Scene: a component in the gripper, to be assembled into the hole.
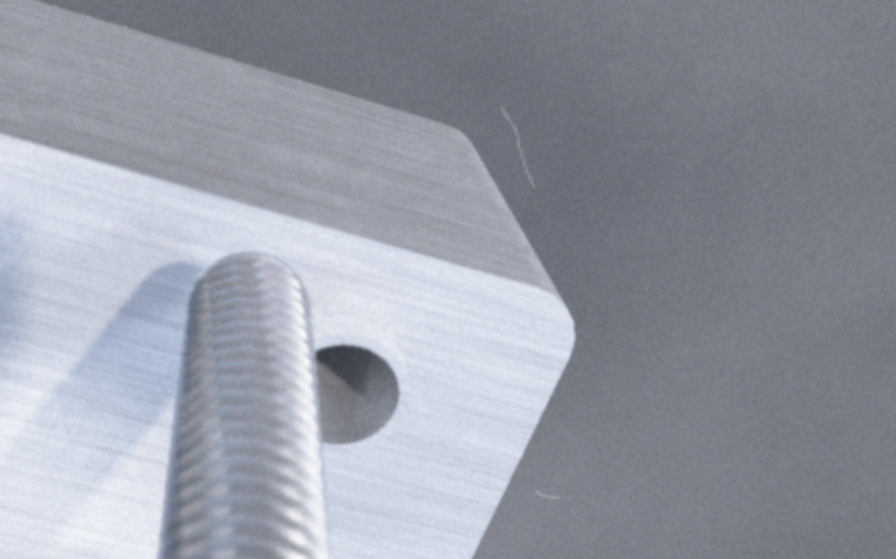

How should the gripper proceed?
Tilt the component's tail end 2° right, pivoting on its leading end. Move the component 8.2 mm right and 18.6 mm away from the camera. Then push it straight in.
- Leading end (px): (249, 304)
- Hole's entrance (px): (341, 395)
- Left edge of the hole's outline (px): (283, 402)
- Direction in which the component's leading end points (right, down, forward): [0.02, -0.38, 0.93]
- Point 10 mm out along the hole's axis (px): (350, 448)
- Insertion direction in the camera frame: [-0.02, -0.38, 0.93]
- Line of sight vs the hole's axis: 33°
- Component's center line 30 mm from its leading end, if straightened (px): (260, 501)
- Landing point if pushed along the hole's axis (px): (246, 254)
